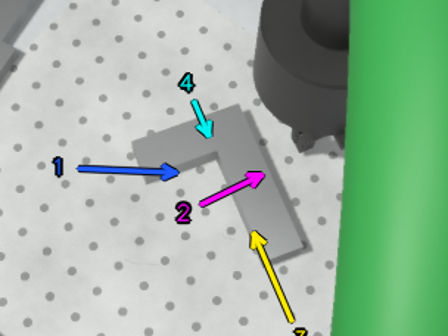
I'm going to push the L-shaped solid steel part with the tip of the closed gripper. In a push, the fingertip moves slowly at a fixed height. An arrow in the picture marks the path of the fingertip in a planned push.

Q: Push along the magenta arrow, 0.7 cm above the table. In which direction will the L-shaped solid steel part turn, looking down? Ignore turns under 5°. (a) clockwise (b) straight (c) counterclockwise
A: c
